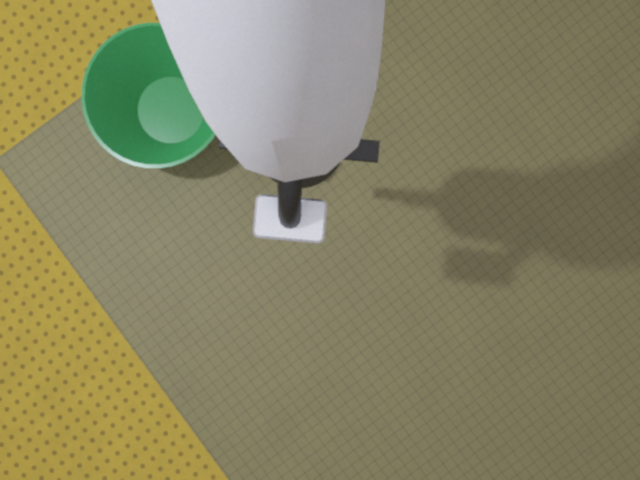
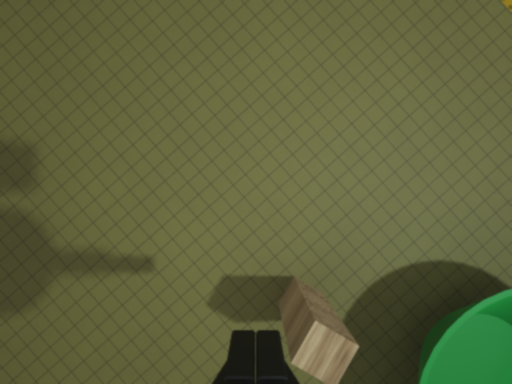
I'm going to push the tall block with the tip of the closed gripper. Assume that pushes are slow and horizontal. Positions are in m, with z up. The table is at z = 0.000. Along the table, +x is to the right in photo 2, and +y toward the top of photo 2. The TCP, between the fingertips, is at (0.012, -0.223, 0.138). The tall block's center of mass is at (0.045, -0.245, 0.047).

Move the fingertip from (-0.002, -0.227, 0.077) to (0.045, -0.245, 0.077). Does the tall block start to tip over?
Yes.
